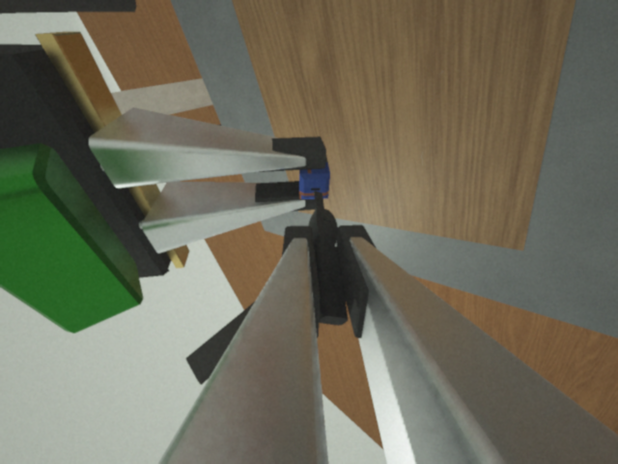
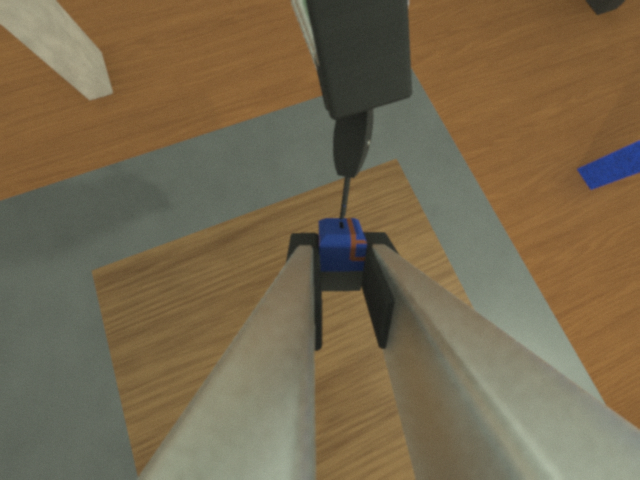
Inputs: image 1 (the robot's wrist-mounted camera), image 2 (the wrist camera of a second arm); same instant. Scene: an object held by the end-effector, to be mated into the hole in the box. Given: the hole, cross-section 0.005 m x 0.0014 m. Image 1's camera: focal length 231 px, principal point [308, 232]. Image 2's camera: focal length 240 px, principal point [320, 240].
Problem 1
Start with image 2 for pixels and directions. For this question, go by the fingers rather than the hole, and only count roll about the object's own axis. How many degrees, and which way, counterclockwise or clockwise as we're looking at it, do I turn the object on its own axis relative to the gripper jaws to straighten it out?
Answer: 23 degrees counterclockwise

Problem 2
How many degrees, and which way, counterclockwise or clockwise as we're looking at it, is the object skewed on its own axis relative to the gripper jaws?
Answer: 23 degrees clockwise

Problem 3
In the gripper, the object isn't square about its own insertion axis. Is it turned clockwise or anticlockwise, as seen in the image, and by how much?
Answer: clockwise, 23°

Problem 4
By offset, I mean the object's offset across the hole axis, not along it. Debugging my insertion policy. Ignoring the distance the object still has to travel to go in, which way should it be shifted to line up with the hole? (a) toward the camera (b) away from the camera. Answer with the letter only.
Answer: a

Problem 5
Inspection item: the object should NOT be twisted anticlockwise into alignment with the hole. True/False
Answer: False

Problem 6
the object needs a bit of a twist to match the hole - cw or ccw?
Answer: ccw

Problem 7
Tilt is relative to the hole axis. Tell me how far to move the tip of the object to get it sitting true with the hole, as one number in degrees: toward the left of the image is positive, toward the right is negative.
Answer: -4°
